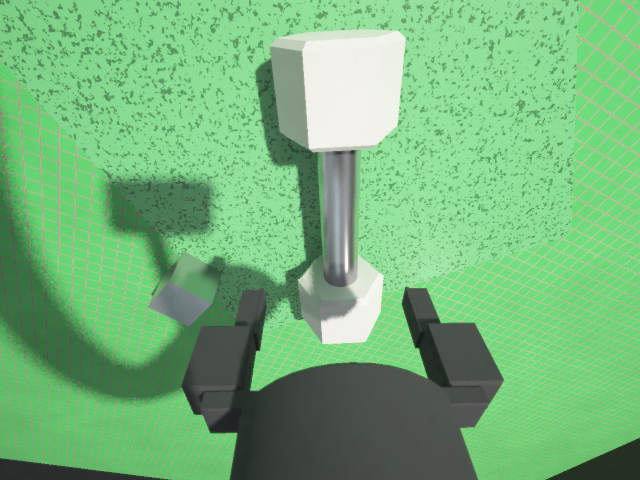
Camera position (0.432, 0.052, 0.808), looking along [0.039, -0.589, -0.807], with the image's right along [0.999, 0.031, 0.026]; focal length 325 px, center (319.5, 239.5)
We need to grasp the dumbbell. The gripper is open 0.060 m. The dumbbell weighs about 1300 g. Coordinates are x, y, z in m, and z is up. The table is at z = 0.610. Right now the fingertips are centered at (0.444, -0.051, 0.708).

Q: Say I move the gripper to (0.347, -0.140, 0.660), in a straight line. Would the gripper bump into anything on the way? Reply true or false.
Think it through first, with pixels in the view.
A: Path of the gripper's tip: (334, 295) to (186, 335)
Height above the table: 0.098 m to 0.050 m
Nothing is in the way.
Answer: false
